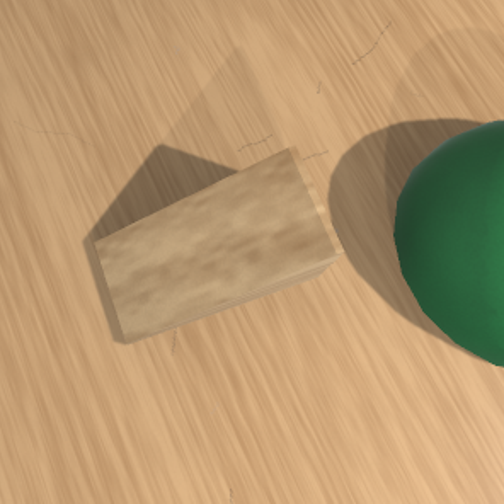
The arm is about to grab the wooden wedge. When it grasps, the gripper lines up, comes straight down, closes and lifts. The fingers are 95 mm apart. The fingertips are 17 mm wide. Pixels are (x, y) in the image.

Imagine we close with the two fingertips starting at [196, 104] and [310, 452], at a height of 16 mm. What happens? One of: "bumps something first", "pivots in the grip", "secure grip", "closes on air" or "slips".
secure grip
